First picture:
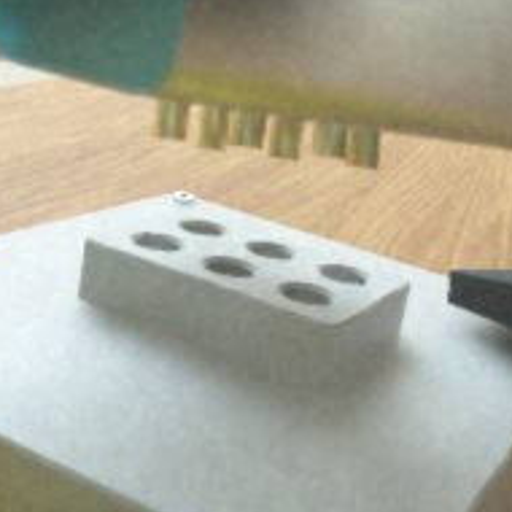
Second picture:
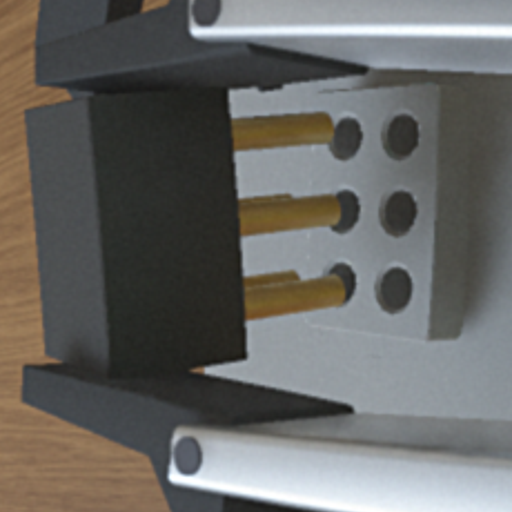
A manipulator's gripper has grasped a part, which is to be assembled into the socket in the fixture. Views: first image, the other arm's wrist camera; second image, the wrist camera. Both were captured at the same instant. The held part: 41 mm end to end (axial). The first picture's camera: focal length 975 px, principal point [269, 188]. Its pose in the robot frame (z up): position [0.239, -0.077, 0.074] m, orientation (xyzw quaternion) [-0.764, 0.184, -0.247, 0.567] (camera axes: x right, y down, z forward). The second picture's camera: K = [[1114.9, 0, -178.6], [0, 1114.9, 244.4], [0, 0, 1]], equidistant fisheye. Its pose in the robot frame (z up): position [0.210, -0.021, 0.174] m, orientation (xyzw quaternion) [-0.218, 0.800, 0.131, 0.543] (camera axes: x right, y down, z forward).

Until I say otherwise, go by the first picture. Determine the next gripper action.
Swing the part's rear end 16° towards the camera, pivoting on its leading end. Then push it straight in.
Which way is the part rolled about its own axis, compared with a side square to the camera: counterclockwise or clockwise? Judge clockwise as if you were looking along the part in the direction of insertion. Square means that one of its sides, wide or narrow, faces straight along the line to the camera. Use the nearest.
clockwise
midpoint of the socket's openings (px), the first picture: [251, 257]
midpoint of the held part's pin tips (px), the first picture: [264, 153]
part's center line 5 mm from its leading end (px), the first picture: [270, 117]
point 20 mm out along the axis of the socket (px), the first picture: [275, 120]
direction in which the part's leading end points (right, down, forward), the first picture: [-0.15, 0.99, -0.04]
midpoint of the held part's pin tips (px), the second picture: [309, 208]
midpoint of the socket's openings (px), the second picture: [369, 210]
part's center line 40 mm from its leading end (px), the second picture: [69, 236]
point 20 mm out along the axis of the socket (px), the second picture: [285, 204]
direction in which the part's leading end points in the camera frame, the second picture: [0.98, -0.11, 0.14]
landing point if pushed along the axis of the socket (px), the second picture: [372, 213]
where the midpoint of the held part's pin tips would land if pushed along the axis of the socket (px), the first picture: [246, 257]
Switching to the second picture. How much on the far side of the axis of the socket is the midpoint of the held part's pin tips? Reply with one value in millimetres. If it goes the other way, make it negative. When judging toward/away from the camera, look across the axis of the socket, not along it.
-0.6
